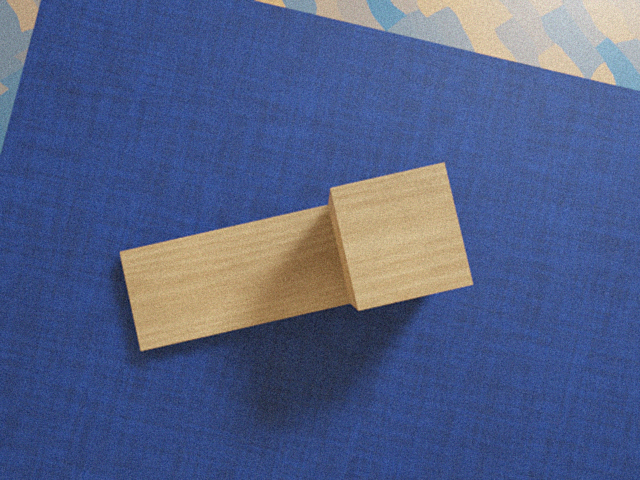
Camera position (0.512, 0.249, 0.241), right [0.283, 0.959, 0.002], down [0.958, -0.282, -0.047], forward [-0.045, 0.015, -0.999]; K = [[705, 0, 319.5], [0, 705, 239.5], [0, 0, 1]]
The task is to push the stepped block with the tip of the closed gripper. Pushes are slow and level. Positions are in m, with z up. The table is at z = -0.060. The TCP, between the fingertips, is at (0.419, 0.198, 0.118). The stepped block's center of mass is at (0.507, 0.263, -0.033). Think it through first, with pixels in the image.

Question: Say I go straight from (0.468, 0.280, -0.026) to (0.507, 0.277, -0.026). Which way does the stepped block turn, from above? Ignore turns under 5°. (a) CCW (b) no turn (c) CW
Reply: Center of mass: (350, 250)
Path: (364, 138) to (386, 238)
Looking along the push, its line passes 0.014 m left of the center of mass.
Pushing on the left turns it clockwise.
Answer: c
